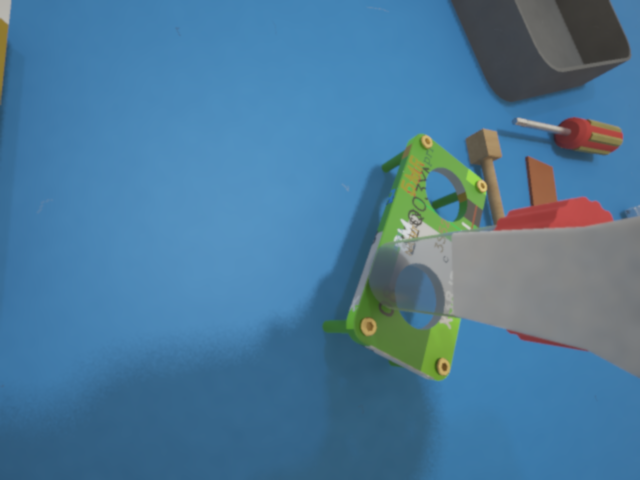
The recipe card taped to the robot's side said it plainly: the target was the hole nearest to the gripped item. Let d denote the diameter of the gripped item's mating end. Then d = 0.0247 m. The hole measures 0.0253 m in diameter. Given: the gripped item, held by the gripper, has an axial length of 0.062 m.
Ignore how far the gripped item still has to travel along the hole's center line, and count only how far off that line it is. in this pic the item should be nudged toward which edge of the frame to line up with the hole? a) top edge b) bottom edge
b
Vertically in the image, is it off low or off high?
High
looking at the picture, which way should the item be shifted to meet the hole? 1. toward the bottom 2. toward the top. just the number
1
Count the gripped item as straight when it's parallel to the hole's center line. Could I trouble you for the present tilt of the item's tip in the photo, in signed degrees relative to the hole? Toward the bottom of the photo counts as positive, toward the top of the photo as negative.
-7°
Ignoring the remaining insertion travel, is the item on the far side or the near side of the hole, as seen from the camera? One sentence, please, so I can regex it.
It is on the near side.
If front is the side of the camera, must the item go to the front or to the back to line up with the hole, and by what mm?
To the back, 12.9 mm.
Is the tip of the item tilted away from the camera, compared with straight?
Yes
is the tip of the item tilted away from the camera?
yes
